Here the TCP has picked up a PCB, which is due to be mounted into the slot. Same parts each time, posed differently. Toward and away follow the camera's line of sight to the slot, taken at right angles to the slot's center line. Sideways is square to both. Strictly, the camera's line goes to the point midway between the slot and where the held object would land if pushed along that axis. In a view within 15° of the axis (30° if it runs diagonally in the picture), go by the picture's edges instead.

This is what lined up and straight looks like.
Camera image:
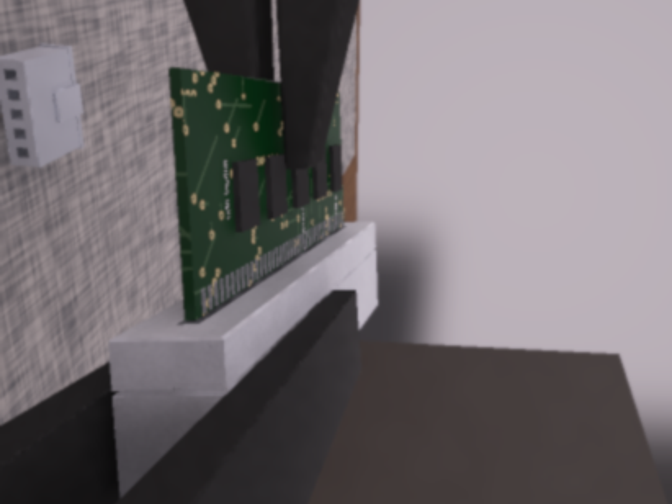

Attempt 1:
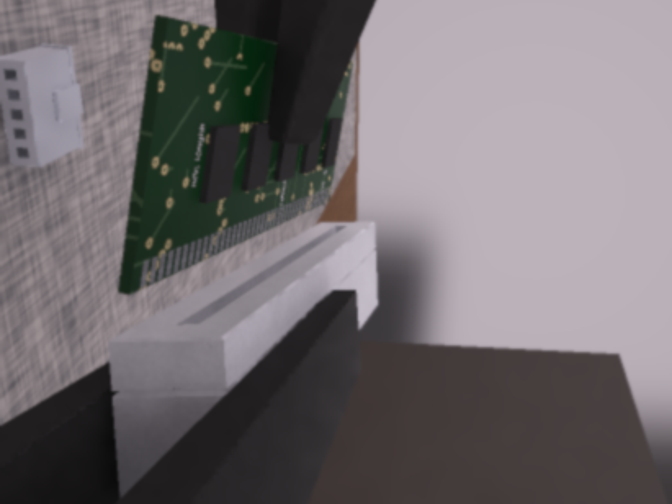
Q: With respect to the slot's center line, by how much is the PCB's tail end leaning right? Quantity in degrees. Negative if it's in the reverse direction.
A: 11

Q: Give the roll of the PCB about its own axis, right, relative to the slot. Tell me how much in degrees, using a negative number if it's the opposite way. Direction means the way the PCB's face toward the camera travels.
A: -2

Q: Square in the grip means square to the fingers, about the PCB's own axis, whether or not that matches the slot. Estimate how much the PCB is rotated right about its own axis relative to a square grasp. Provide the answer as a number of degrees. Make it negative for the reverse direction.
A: 26

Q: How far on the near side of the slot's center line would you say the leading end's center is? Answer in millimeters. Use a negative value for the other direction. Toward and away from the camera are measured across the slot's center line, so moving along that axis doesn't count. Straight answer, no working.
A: 7.3
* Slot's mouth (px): (288,259)
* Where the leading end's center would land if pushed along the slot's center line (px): (259,269)
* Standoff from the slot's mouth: 7.0 mm

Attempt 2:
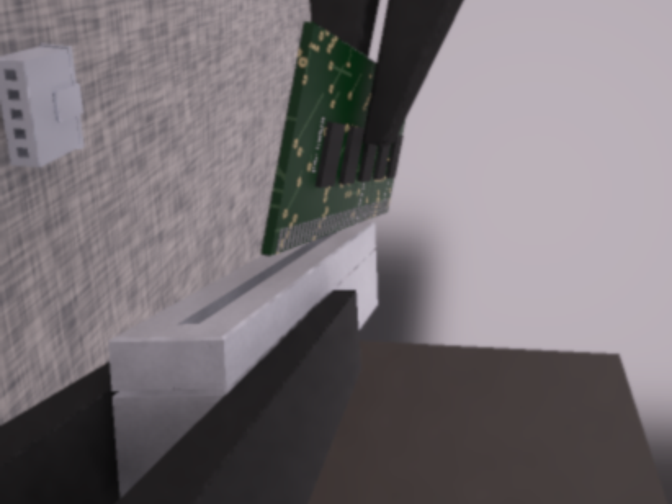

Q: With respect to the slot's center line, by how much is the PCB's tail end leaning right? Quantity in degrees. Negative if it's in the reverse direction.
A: 12

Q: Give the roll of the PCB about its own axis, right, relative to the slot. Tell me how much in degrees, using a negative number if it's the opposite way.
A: -2

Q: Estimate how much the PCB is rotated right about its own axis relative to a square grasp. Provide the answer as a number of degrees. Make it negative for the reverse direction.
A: 0

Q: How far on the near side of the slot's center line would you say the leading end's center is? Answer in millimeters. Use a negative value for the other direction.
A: -3.1
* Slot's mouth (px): (288,259)
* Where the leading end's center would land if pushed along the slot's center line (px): (343,253)
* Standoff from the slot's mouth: 5.4 mm

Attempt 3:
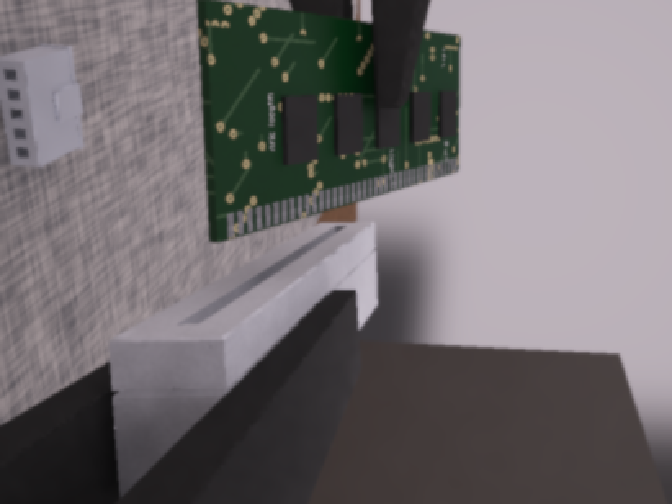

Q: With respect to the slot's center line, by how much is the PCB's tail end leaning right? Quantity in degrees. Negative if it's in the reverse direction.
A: 1

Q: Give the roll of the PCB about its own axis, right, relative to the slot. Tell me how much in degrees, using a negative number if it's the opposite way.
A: -21

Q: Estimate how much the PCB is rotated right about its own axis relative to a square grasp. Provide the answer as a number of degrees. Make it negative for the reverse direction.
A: -21
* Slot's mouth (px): (288,259)
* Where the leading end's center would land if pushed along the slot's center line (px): (370,255)
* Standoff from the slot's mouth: 12.0 mm
